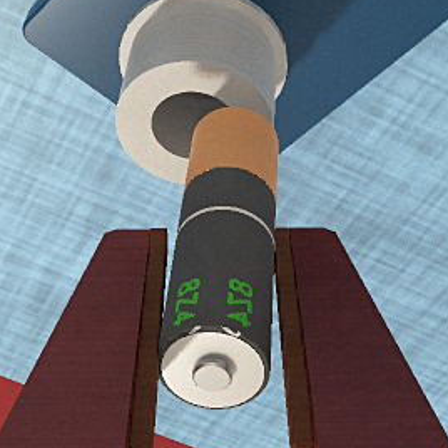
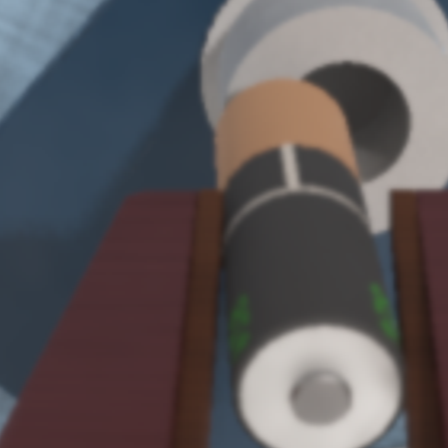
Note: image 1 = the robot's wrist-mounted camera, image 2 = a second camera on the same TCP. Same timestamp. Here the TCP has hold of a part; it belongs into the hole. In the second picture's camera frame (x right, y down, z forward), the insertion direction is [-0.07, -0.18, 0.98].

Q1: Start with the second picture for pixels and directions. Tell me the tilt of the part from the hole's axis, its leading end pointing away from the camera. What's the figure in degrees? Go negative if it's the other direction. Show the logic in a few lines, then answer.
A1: If it were straight, the part would be seen about 20° from end-on
It's seen about 25° from end-on
Its tail end leans 25 - 20 = 5° away from the camera, so its leading end points towards the camera
Final answer: -5
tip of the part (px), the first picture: (235, 141)
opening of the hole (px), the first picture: (194, 126)
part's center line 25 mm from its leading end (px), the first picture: (225, 239)
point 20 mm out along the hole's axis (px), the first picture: (182, 208)
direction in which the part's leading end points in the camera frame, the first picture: [0.08, -0.48, 0.88]
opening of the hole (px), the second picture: (344, 125)
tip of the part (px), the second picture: (281, 138)
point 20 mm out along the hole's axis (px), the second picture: (364, 190)
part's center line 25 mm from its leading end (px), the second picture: (298, 248)
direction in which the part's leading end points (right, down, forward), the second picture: [-0.07, -0.27, 0.96]
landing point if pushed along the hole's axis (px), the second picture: (279, 127)
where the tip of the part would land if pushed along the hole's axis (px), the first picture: (236, 128)
